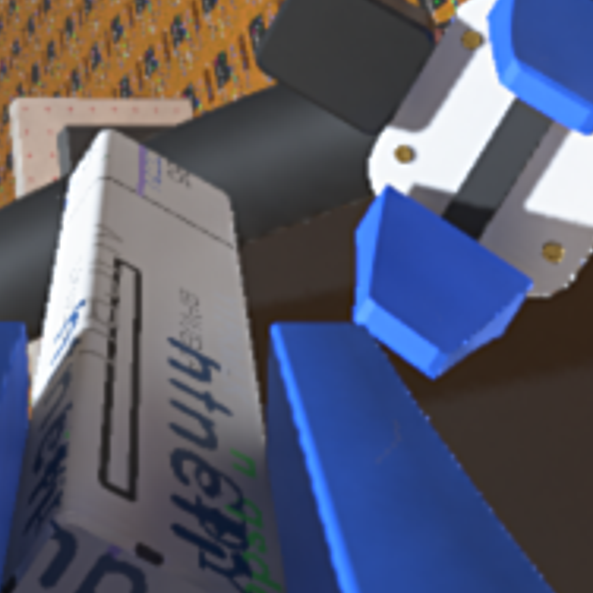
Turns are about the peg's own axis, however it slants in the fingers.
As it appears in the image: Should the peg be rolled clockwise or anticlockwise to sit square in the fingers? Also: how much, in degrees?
Anticlockwise, 31°
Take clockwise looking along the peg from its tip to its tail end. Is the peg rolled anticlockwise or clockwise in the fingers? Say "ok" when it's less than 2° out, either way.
Anticlockwise
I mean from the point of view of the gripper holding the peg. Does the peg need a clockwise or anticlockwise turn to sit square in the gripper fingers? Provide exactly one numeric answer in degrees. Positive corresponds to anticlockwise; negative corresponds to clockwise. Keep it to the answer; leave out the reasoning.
31
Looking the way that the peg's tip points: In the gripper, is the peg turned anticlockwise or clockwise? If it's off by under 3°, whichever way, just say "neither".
Clockwise
